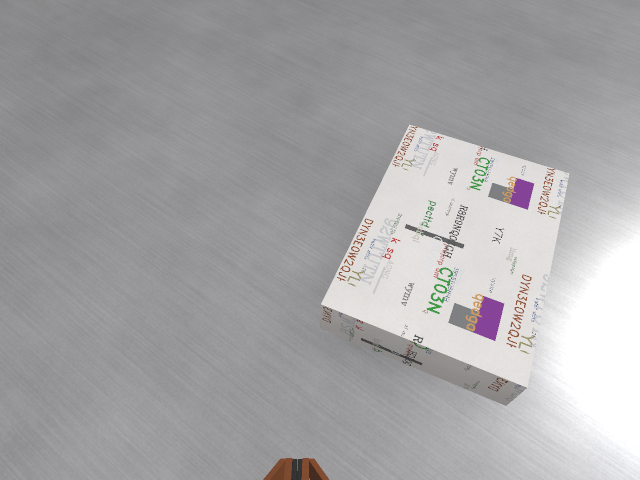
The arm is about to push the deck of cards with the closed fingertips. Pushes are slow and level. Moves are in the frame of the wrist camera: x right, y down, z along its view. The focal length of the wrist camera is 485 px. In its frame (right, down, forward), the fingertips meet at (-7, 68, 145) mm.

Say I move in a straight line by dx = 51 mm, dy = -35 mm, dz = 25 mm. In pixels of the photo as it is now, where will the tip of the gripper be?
(446, 333)

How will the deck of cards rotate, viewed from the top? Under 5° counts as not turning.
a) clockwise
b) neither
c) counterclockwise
c

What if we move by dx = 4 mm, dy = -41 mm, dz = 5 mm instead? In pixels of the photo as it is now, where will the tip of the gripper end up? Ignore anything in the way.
(312, 327)

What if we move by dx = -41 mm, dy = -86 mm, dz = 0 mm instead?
(160, 179)

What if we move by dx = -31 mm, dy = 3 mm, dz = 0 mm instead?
(194, 477)
